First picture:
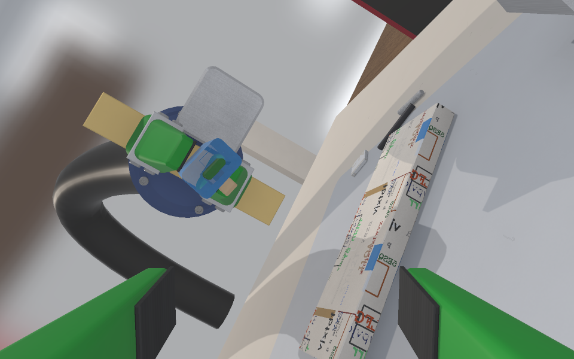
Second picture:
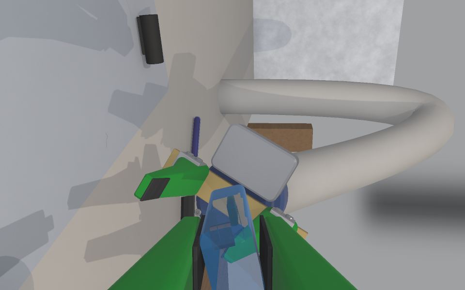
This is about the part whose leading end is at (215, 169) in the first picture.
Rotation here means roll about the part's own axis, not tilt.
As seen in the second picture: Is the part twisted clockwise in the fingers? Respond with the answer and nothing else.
no
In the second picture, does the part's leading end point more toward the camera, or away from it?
away
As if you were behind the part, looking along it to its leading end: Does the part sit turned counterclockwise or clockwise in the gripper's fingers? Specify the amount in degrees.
counterclockwise, 13.6 deg
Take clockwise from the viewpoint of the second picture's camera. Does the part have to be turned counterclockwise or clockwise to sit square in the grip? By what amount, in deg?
clockwise, 13.6 deg
